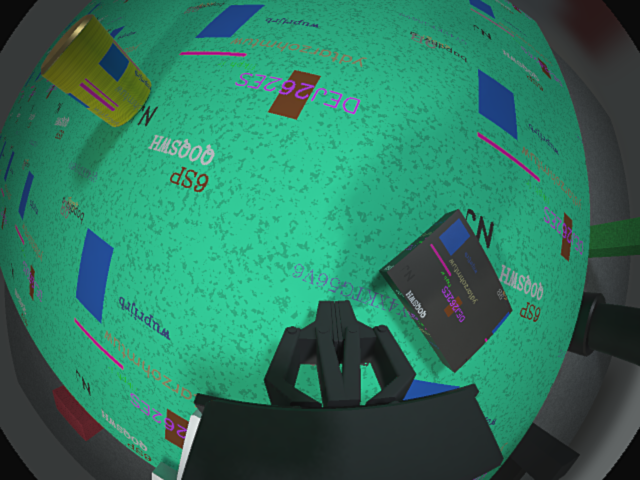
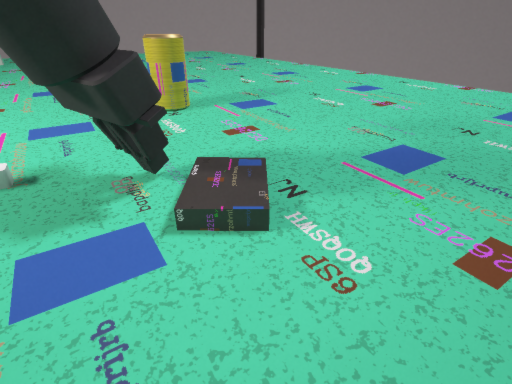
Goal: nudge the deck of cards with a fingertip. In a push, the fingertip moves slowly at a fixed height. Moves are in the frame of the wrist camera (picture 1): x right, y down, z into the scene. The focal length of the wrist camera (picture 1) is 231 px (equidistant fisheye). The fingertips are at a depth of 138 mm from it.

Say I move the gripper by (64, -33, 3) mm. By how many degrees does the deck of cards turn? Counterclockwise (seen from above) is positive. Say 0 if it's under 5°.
-32
